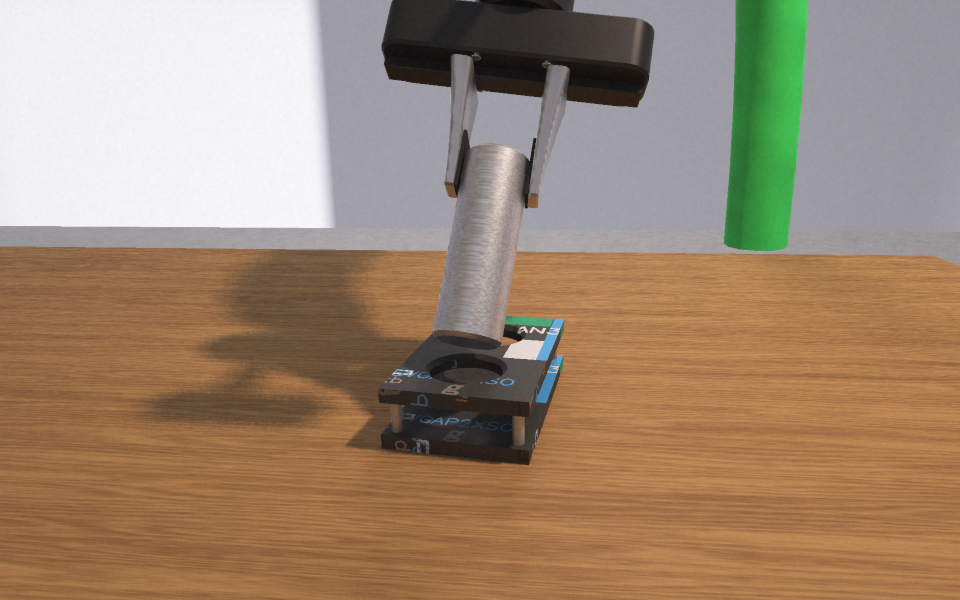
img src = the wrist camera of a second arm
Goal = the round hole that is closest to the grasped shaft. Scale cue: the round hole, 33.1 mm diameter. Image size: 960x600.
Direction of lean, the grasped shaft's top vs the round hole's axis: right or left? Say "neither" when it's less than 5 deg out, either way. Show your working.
Tip at (466, 342)
50 mm back along its center line: (484, 237)
If it were straight, that would be at (464, 232)
The difference has a component of 21.0 px right
At about 2.25 px/mm, that's 21.0 / 2.25 = 9.3 mm
Its top leans asin(9.3 / 50) = 11° that way, so its tip points left
So: right
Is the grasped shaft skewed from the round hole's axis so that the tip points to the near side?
yes
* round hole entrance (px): (466, 367)
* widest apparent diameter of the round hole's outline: 73 px
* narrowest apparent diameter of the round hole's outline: 27 px
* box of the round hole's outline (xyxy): [429, 354, 502, 381]
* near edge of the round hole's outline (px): (466, 381)
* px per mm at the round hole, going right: 2.2
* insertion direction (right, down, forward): [0.01, 0.96, 0.28]
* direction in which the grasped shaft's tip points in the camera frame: [-0.16, 0.96, -0.22]
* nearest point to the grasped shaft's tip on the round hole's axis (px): (465, 342)
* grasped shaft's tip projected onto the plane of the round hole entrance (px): (466, 367)
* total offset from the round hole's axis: 0.1 mm
